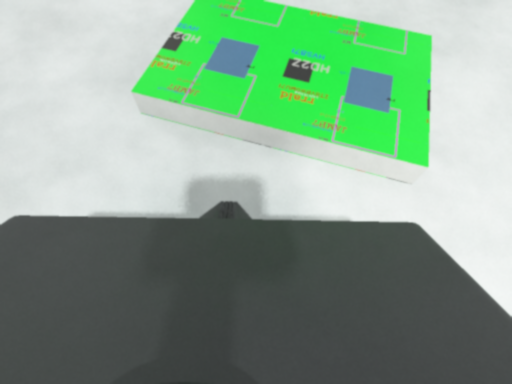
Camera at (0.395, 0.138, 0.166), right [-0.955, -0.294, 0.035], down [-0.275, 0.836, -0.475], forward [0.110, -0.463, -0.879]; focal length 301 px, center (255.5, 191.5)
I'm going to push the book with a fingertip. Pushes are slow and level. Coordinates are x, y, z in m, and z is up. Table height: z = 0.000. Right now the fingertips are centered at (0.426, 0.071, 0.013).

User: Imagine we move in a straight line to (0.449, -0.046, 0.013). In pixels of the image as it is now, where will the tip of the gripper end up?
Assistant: (251, 63)

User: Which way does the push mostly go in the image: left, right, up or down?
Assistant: up

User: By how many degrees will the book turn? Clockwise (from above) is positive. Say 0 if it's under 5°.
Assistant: 22
